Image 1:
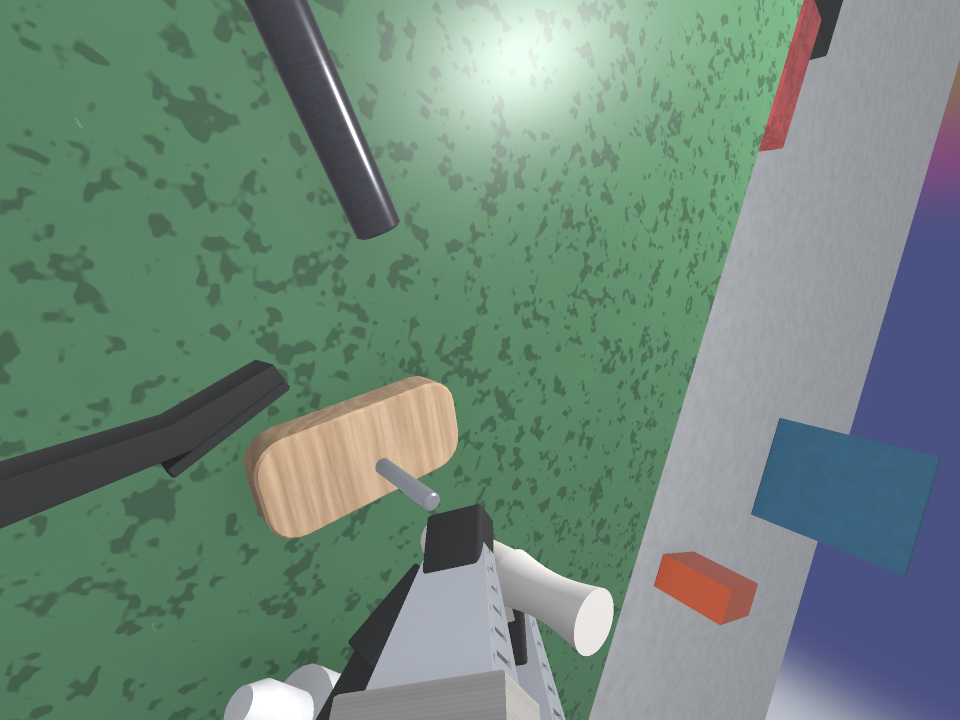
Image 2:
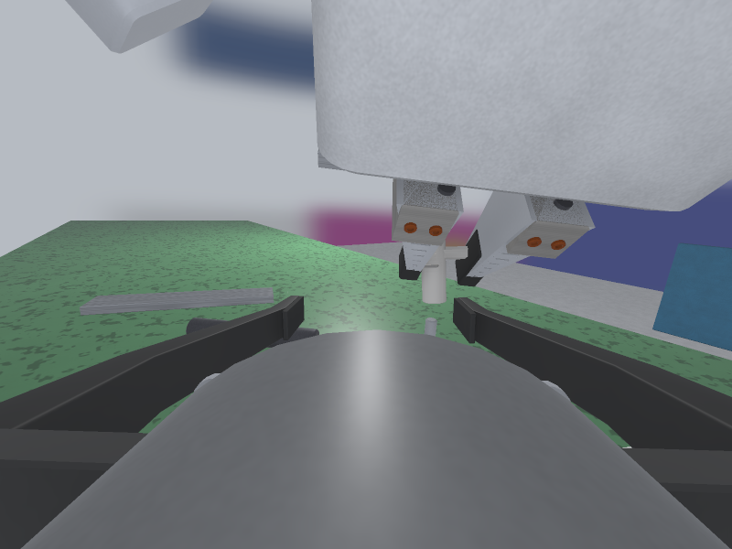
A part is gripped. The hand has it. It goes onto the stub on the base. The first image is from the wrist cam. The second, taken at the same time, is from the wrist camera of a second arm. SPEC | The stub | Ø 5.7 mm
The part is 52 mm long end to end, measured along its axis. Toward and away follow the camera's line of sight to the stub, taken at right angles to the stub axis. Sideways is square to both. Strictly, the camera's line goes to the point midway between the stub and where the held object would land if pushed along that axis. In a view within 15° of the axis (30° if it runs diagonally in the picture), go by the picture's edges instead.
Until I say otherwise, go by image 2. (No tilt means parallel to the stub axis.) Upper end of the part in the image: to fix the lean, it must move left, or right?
right

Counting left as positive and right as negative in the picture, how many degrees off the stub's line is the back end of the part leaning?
7°

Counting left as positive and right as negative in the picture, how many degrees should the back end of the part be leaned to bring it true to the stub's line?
-7°

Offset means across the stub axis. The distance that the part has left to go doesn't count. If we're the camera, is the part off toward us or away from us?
toward us

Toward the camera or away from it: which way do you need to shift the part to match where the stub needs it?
Away

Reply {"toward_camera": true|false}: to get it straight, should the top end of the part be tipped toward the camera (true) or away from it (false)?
{"toward_camera": true}

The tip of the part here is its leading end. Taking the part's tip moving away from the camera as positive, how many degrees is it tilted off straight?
-4°
